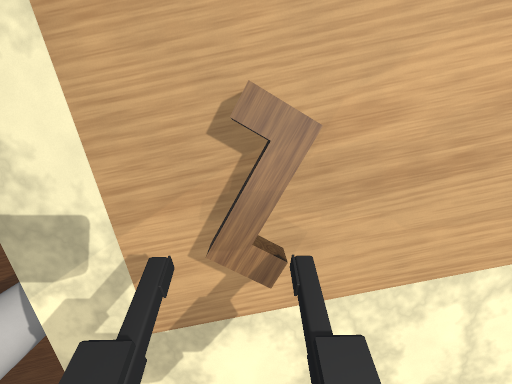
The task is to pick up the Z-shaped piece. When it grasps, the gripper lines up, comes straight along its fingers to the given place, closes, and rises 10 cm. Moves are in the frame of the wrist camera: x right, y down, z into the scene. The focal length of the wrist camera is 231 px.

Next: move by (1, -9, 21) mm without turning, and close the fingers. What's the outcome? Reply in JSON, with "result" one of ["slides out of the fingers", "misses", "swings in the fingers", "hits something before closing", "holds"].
{"result": "holds"}

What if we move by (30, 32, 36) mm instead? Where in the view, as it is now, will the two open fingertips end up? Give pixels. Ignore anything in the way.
(229, 289) and (322, 287)

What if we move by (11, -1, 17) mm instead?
(198, 252) and (303, 251)

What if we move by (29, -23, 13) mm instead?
(223, 221) and (331, 220)
